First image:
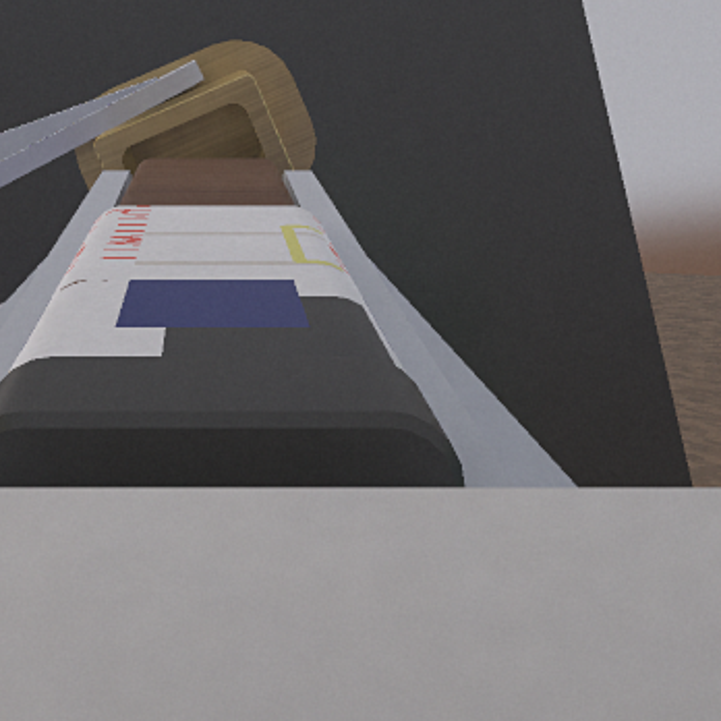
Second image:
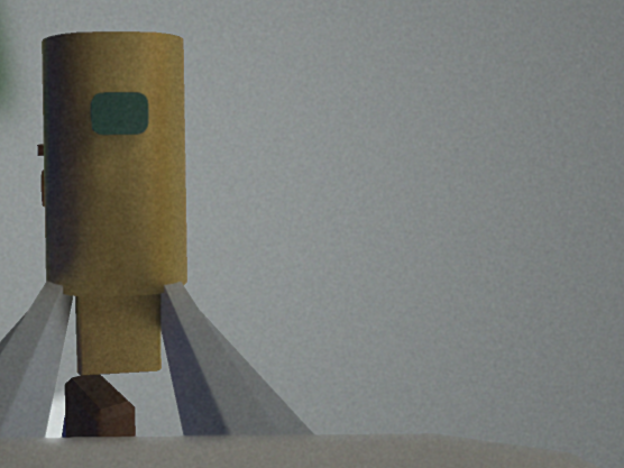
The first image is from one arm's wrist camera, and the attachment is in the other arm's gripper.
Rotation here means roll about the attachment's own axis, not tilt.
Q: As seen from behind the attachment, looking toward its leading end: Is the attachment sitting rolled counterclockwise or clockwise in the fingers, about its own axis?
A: Counterclockwise
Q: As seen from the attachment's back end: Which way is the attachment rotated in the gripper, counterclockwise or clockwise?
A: Counterclockwise
